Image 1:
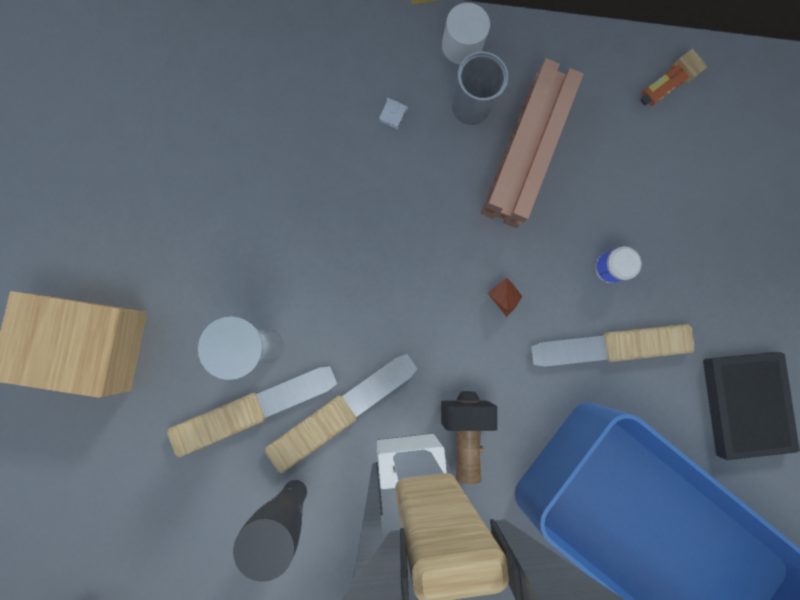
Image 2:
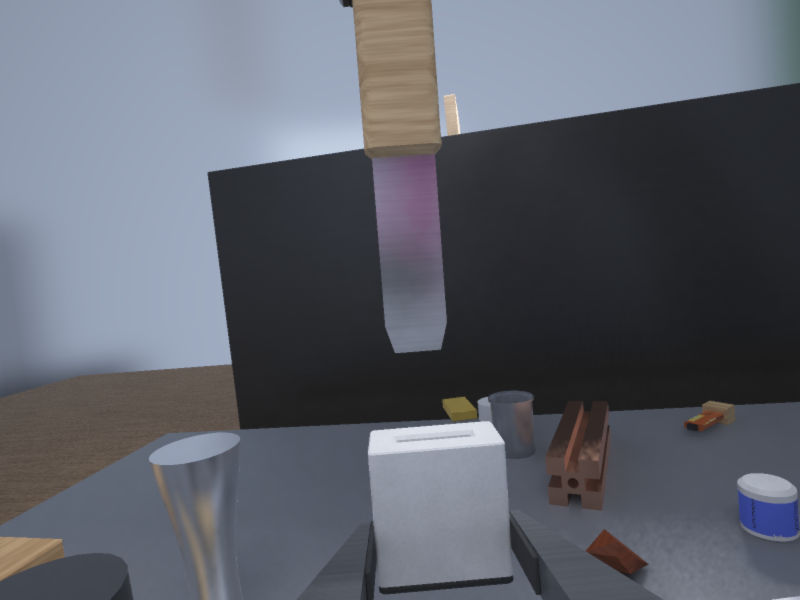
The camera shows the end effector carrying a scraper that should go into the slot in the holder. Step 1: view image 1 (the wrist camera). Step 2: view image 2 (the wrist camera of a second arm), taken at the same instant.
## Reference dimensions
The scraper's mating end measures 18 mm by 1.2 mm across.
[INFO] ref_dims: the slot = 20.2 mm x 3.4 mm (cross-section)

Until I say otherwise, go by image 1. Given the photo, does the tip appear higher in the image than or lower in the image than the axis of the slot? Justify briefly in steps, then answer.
Tip at [410, 451], slot at [412, 468]
Gap along the axis ≈ 21.0 mm
Pushed straight in, it lands at [406, 442]
Its miss has a component of 26.0 px up in the image
Scale that way ≈ 1.97 px/mm
Offset = 26.0 / 1.97 = 13.2 mm
Answer: Higher
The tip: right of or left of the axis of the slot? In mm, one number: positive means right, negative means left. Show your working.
Tip at [410, 451], slot at [412, 468]
Gap along the axis ≈ 21.0 mm
Pushed straight in, it lands at [406, 442]
Its miss has a component of 5.9 px left
Scale that way ≈ 1.92 px/mm
Offset = 5.9 / 1.92 = 3.1 mm
Answer: -3.1
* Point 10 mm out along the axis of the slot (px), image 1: [414, 473]
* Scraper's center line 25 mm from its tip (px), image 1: [416, 465]
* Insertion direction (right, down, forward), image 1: [-0.07, 0.08, 0.99]
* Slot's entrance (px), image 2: [433, 436]
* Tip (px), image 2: [417, 351]
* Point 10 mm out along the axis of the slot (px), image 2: [430, 399]
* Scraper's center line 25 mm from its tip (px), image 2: [411, 266]
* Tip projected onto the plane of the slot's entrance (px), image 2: [423, 421]
